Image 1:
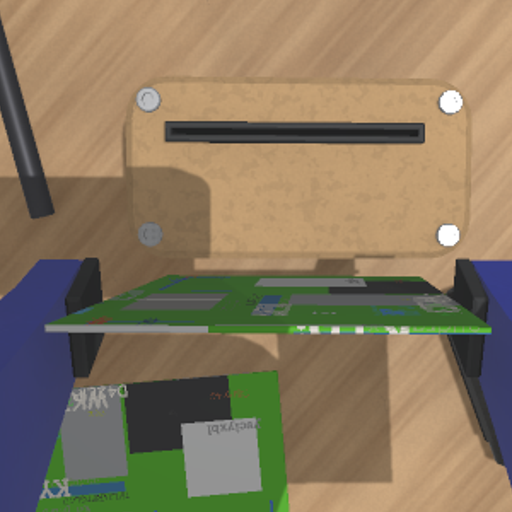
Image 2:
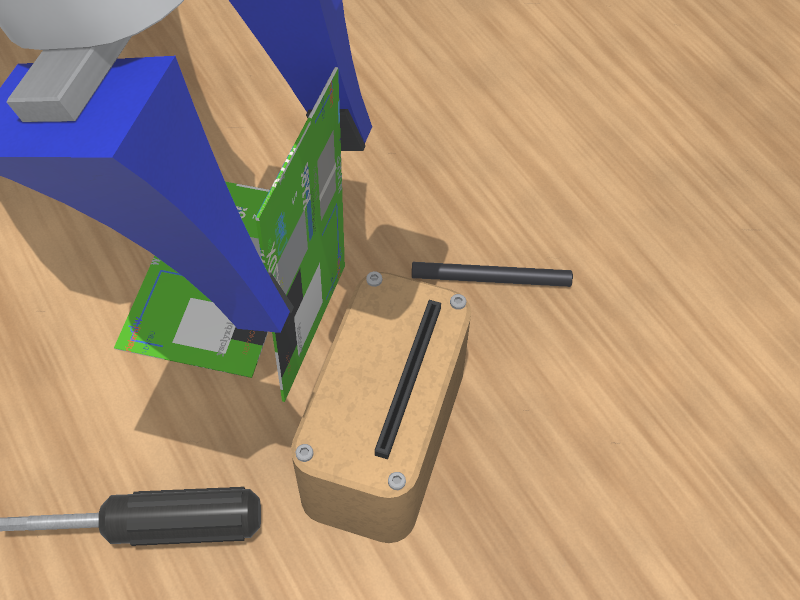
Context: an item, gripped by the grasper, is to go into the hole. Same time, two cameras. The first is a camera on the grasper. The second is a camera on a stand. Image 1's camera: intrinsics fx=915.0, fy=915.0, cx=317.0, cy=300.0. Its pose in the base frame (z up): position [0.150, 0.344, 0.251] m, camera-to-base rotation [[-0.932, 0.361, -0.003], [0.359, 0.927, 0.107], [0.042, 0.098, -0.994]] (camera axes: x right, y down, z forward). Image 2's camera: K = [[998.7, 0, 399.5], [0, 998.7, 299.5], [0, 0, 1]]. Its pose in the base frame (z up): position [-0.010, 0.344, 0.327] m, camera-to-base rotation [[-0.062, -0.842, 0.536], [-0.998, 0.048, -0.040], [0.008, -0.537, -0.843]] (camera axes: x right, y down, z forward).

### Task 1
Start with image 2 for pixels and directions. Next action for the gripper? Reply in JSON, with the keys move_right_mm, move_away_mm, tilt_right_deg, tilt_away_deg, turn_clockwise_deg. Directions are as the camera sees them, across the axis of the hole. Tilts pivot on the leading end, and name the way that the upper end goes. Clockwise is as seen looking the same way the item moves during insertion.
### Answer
{"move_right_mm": 29.2, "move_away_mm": -11.9, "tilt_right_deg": -1, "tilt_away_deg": -3, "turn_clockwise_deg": 0}
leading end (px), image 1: (293, 277)
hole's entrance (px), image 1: (295, 131)
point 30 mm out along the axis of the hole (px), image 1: (298, 118)
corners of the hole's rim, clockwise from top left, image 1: (175, 127), (414, 129), (414, 136), (175, 134)
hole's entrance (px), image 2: (409, 372)
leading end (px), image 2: (314, 331)
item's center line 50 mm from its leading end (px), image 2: (306, 230)
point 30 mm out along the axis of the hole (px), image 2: (411, 324)
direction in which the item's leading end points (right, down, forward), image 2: [-0.02, 0.58, 0.82]
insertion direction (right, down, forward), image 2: [-0.01, 0.54, 0.84]
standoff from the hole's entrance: 8.9 mm
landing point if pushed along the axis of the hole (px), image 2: (316, 345)
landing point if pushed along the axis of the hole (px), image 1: (293, 274)
